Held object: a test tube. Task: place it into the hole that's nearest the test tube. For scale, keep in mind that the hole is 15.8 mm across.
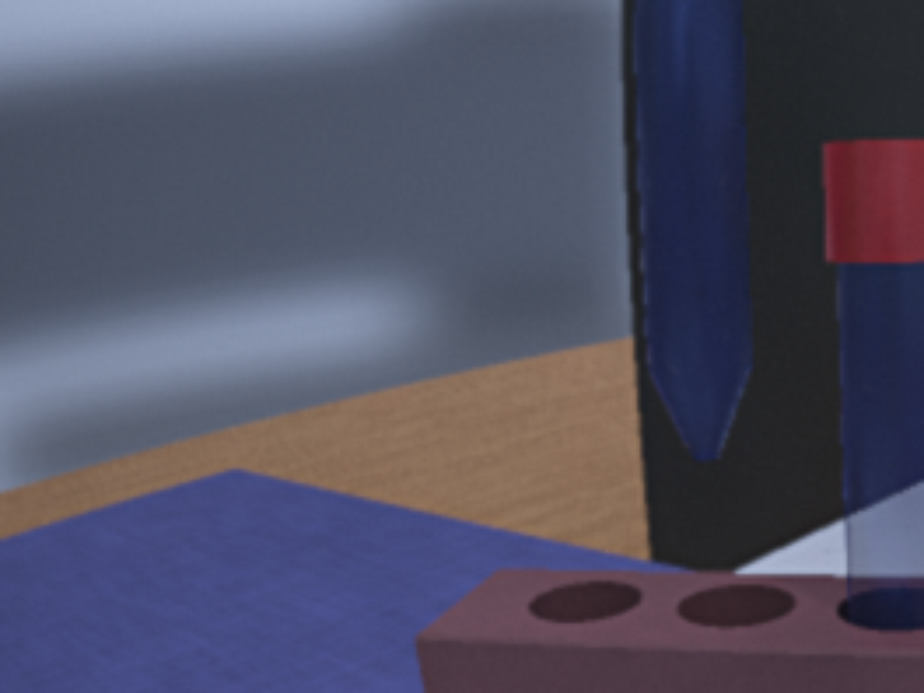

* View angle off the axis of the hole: 69.4 deg
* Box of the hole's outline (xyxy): [676, 584, 796, 627]
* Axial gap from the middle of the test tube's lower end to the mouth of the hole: 20.2 mm
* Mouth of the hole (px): (736, 604)

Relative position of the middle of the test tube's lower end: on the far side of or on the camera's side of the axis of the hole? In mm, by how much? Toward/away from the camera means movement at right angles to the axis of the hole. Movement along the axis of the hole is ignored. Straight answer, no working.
1.3 mm to the camera's side
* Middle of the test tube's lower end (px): (705, 456)
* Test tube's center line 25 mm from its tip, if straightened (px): (695, 254)
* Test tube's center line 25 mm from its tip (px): (695, 254)
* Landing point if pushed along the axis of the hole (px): (716, 609)
